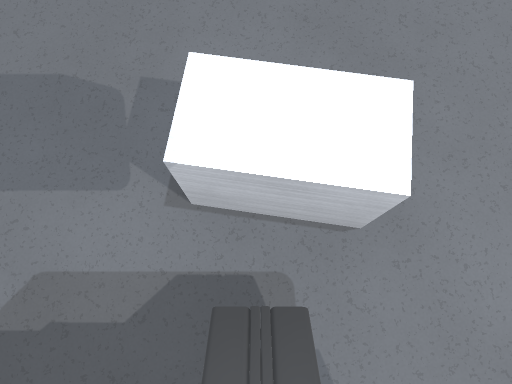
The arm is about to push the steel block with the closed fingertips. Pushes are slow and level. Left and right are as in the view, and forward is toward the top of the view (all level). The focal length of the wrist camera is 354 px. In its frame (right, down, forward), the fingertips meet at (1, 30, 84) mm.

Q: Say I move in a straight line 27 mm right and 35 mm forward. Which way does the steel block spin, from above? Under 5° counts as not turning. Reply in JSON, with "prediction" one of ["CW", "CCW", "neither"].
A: {"prediction": "CCW"}
